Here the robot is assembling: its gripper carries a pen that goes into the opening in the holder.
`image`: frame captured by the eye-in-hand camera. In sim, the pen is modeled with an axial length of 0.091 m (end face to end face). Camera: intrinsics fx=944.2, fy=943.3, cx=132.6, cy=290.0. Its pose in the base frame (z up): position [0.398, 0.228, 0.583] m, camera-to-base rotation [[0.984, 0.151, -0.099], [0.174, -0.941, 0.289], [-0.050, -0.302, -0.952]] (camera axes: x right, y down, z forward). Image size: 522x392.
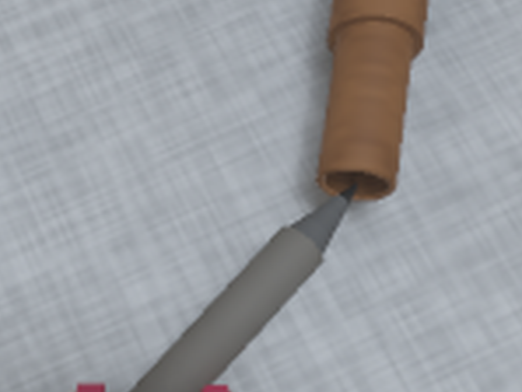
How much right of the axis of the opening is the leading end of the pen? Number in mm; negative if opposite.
0.1
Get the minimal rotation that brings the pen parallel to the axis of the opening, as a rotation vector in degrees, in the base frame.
[-1, 0, 32]
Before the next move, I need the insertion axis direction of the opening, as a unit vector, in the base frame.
[0.01, 1.00, 0.00]
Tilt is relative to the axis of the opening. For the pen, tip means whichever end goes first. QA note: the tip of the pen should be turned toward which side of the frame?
Left
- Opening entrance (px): (355, 185)
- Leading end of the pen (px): (356, 185)
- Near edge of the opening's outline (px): (357, 172)
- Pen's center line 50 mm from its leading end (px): (187, 369)
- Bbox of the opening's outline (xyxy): [324, 172, 387, 198]
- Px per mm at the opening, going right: 5.1
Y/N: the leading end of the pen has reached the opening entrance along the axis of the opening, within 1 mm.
Yes
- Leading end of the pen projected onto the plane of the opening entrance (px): (356, 183)
